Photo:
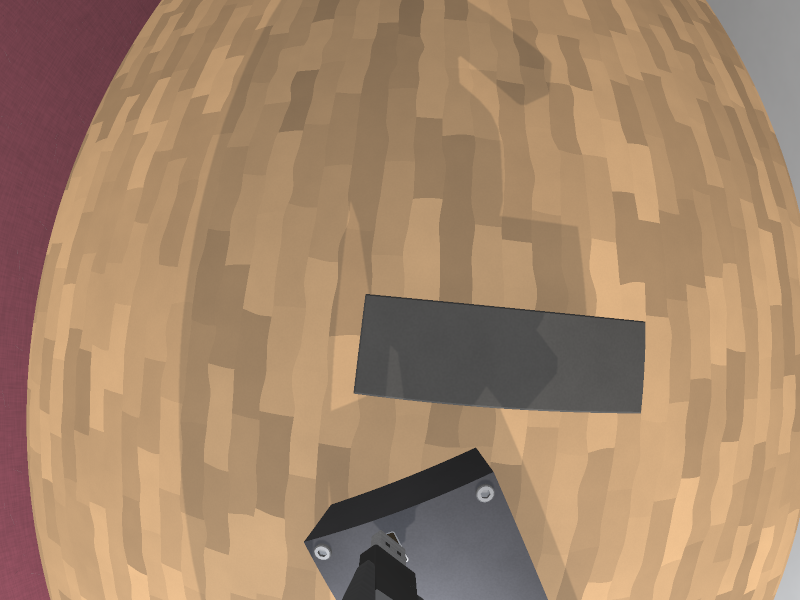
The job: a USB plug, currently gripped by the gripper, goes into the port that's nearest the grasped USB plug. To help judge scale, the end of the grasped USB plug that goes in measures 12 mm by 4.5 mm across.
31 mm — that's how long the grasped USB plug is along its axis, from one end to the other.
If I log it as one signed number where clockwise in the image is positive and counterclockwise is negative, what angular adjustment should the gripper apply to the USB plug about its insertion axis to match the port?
19°
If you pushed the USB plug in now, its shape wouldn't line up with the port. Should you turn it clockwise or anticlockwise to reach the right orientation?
Turn it clockwise.
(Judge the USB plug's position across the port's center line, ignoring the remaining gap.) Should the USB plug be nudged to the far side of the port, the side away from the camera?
Yes
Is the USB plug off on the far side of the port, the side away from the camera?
No
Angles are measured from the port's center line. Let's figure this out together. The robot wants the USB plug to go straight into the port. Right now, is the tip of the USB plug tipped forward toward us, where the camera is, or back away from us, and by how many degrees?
Forward toward us, 10 degrees.
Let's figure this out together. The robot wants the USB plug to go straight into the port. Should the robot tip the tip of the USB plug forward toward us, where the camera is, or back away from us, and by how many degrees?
Back away from us, 10 degrees.
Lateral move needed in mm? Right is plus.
2.2 mm
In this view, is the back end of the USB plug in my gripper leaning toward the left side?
No
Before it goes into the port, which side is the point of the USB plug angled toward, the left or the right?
It's angled toward the left.
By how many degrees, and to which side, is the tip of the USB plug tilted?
6° to the left
